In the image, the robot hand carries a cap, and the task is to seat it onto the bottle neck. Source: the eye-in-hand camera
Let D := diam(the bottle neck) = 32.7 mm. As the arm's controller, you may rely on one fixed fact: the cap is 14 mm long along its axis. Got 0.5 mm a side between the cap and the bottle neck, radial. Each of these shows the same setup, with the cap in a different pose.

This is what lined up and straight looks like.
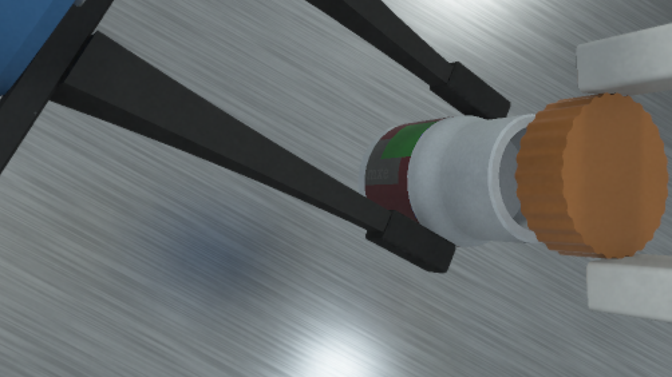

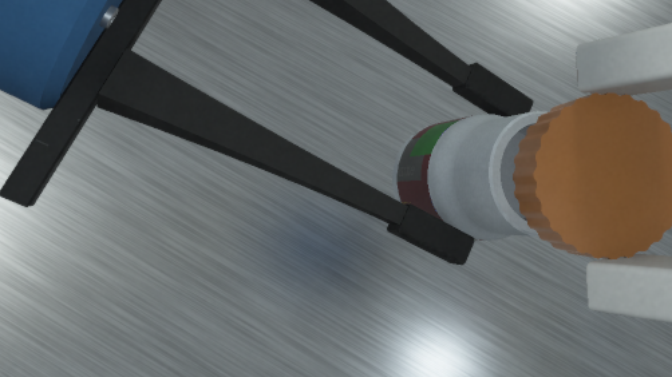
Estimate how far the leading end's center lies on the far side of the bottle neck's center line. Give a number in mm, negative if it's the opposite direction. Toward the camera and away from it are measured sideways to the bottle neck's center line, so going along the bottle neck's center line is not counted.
1.8
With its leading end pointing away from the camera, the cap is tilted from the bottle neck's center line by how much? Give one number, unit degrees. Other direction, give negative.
13
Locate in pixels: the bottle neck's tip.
(544, 173)
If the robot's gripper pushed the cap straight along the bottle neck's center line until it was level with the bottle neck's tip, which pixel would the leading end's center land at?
(550, 179)
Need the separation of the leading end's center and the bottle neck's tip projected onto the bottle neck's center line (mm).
14.6 mm

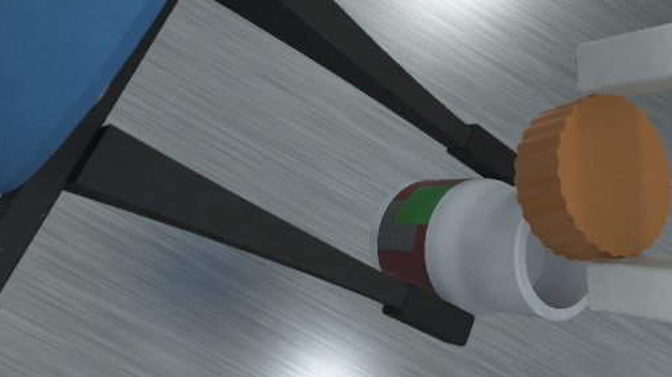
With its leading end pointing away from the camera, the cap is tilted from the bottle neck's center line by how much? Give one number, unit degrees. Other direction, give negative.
5
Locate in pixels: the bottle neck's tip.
(564, 252)
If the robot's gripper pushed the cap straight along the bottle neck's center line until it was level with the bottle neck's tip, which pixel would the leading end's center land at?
(562, 182)
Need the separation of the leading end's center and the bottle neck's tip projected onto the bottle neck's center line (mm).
3.6 mm

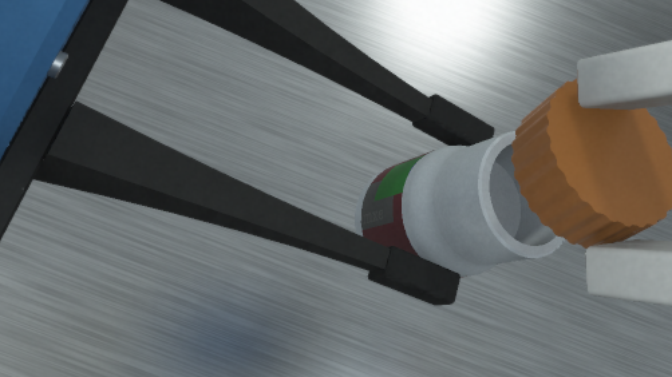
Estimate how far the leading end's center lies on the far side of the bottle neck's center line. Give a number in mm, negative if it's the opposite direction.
2.3
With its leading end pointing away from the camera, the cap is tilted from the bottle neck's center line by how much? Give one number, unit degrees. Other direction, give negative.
3
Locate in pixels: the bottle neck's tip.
(530, 192)
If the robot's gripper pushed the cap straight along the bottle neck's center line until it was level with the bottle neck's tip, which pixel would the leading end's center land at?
(535, 185)
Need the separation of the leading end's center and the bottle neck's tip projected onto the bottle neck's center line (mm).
14.7 mm

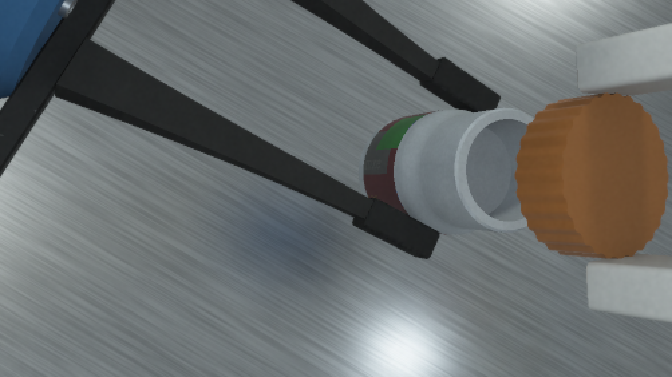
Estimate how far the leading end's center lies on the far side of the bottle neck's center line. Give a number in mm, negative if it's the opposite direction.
3.8
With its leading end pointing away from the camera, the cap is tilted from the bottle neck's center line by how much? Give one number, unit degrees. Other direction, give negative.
-8
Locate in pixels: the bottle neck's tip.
(509, 170)
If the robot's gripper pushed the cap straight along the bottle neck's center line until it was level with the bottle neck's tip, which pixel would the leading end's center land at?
(522, 177)
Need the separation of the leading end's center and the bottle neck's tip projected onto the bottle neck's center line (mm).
20.6 mm

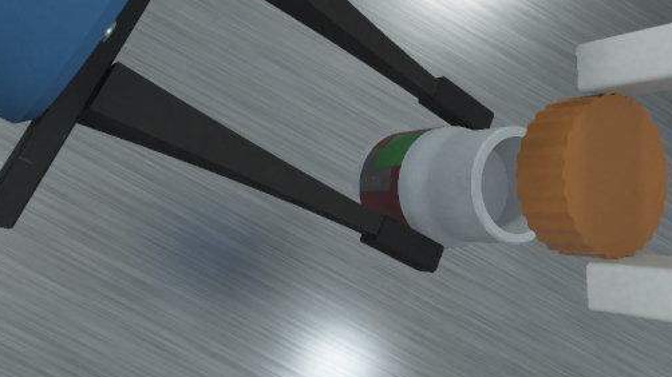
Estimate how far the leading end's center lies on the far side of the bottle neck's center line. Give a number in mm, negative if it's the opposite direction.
-7.2
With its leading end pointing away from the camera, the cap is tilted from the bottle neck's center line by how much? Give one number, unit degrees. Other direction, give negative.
-1
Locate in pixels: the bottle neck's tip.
(518, 185)
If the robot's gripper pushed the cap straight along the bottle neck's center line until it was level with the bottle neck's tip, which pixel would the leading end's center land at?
(498, 179)
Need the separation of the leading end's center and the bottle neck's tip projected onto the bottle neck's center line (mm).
26.5 mm

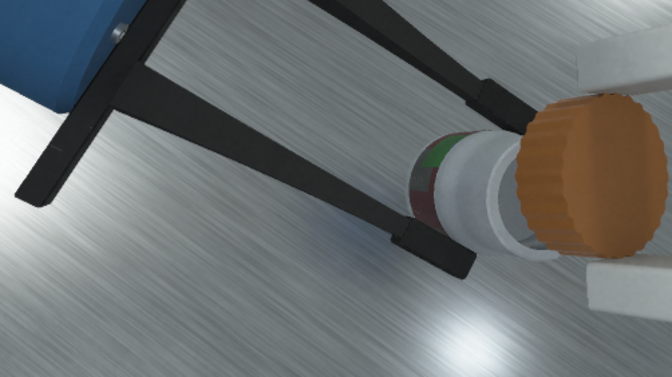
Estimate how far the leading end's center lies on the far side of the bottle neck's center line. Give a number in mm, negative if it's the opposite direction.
-0.8
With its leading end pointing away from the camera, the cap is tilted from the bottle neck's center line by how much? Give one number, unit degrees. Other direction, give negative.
-15
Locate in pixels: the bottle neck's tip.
(544, 198)
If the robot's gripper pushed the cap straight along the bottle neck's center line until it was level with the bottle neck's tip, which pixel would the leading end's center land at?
(543, 175)
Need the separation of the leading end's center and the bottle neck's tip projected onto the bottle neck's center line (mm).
13.7 mm
